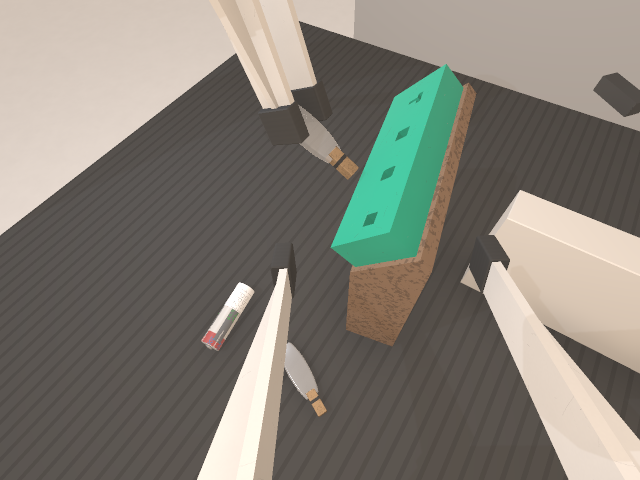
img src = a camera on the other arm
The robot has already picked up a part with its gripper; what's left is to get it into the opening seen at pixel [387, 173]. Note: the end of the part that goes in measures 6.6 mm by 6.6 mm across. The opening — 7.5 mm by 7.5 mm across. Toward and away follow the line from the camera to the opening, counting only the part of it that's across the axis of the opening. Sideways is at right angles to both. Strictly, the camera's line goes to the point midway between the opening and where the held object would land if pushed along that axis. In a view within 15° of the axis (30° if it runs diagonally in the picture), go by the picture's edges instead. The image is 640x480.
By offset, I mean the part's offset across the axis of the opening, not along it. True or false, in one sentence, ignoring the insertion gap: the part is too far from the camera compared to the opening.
True, it is too far from the camera.
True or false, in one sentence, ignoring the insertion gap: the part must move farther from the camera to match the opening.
False, it must not move farther from the camera.
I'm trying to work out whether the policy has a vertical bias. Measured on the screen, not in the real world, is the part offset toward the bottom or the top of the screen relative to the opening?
Bottom
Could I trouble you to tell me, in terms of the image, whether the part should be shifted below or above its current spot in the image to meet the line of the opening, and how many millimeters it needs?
Above, 12.1 mm
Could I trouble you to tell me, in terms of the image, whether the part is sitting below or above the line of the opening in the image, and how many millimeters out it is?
Below, 12.1 mm
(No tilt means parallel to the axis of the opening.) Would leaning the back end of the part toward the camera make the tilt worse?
No
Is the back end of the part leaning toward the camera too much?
No
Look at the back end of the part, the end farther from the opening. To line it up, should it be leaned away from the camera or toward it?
Toward it
